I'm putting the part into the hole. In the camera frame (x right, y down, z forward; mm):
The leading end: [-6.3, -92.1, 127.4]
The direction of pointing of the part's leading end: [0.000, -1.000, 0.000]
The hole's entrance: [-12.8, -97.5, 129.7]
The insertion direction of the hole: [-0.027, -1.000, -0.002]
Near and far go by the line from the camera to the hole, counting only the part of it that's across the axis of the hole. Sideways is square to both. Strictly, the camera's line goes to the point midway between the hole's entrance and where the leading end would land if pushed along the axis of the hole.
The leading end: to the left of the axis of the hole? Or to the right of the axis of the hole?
Right

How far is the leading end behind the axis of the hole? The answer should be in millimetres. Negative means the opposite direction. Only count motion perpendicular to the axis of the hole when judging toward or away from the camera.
-2.6

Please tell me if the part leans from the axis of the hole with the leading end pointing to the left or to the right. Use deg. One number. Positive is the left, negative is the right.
-1.5
